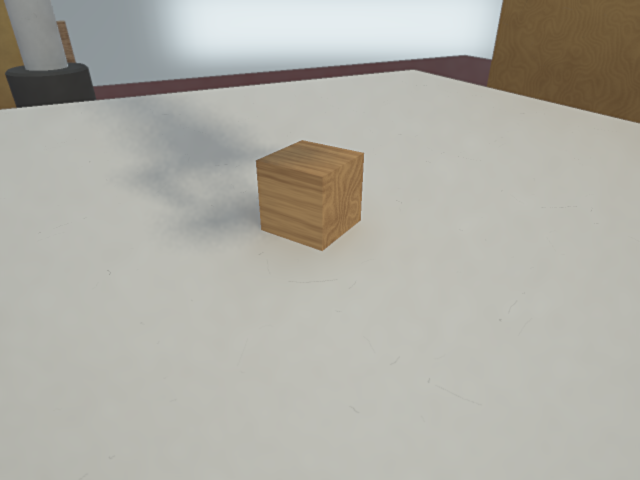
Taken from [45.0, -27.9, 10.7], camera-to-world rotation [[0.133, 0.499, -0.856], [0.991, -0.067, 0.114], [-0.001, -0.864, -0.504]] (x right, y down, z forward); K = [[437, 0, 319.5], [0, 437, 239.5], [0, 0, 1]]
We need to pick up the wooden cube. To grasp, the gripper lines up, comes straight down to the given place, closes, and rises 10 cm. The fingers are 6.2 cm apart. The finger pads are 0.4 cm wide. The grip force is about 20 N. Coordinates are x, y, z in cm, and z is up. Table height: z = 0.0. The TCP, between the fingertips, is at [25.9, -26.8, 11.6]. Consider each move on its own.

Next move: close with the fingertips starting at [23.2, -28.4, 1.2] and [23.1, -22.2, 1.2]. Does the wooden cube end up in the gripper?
No

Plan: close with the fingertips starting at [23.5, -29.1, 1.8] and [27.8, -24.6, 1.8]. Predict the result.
It's held firmly, and lifts cleanly.

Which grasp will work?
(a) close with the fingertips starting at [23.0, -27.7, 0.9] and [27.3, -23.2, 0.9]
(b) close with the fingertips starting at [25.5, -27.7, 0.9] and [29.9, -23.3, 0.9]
(a)

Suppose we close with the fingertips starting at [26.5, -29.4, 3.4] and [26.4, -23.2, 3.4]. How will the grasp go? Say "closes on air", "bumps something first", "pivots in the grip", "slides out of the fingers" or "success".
slides out of the fingers

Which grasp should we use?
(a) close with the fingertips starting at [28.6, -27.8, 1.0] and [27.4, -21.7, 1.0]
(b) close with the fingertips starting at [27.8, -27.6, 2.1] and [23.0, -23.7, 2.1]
(b)

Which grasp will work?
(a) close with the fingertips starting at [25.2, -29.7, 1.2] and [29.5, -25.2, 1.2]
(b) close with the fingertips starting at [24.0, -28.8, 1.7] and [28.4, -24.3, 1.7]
(b)

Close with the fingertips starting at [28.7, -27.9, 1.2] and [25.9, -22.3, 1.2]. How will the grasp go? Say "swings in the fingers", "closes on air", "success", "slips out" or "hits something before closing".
slips out

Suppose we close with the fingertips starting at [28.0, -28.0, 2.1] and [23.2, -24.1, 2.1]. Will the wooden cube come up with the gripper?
Yes

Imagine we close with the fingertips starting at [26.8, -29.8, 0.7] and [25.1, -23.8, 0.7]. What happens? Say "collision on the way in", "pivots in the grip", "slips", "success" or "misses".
collision on the way in

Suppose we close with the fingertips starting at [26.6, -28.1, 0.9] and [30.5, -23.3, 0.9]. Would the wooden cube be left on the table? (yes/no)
yes

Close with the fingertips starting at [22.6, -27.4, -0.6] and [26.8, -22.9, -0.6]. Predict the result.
A finger hits the table on the way in.
